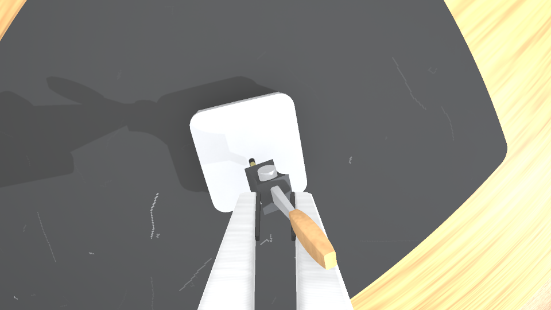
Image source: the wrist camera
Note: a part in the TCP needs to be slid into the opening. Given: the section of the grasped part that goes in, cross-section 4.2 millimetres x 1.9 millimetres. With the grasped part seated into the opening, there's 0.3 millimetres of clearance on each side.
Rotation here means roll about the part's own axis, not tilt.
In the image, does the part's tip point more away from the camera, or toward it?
Away

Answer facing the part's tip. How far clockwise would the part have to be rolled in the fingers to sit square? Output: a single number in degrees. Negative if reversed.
-13

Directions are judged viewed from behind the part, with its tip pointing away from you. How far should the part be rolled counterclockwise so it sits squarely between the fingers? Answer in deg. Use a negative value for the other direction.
-13
